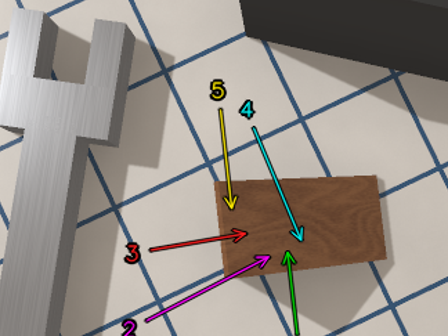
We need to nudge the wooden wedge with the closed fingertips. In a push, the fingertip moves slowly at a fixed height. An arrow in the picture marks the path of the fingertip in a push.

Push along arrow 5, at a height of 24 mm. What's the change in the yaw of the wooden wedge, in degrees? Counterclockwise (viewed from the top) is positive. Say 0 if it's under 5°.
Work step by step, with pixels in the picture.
The push goes from [220, 109] to [231, 208].
In the picture, it goes mostly down.
The center of mass is at [283, 227].
The push's line passes left of the center of mass.
Pushing down, left of the center of mass, turns it counterclockwise.
Answer: 21
